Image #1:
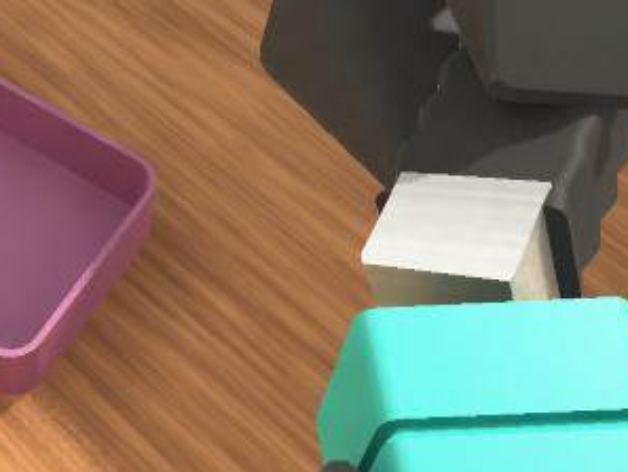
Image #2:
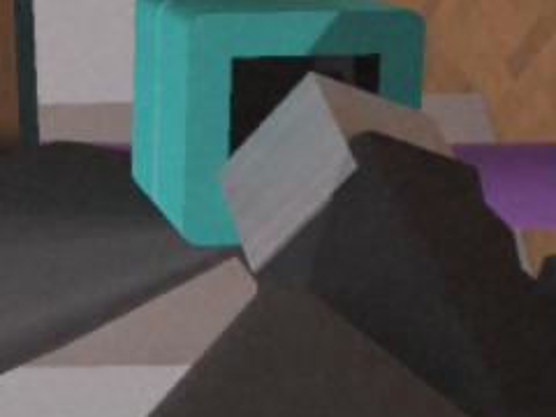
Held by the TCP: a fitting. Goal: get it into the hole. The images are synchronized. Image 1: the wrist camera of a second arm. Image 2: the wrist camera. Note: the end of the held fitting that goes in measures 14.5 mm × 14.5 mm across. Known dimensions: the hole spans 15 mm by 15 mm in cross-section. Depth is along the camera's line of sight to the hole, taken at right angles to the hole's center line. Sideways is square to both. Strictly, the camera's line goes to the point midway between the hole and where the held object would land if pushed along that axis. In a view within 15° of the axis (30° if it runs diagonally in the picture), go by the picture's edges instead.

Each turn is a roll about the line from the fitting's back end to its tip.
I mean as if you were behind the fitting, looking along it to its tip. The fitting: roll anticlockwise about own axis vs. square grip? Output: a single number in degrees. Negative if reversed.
-29.0
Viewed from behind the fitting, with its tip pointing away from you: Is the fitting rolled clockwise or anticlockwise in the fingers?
Clockwise
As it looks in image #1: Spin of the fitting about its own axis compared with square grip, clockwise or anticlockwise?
Anticlockwise
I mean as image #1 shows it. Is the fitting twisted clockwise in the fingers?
No
